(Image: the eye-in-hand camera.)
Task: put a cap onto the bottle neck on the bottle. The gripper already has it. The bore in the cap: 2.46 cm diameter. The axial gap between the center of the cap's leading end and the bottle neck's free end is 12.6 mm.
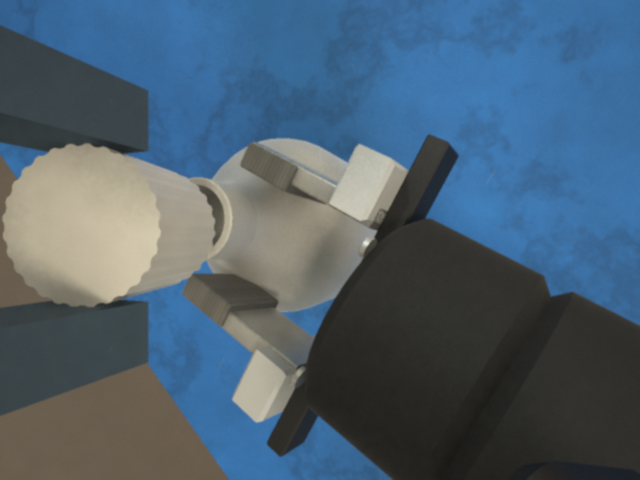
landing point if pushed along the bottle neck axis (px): (190, 229)
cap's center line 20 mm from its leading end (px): (114, 226)
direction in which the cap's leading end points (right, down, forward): [0.06, -0.01, 1.00]

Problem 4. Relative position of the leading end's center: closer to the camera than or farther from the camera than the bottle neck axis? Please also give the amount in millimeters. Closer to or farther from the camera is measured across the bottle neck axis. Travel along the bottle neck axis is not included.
1.2 mm farther

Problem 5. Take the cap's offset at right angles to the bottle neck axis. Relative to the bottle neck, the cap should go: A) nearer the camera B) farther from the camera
A
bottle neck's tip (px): (194, 219)
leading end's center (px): (158, 228)
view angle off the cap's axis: 24°

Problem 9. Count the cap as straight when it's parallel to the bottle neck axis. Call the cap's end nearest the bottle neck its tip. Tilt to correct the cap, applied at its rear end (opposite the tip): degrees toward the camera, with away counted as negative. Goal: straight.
-17°

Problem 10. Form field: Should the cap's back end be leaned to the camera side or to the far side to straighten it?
The back end should be leaned 17° to the far side.
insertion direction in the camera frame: [0.35, 0.00, 0.94]
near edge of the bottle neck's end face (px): (229, 220)
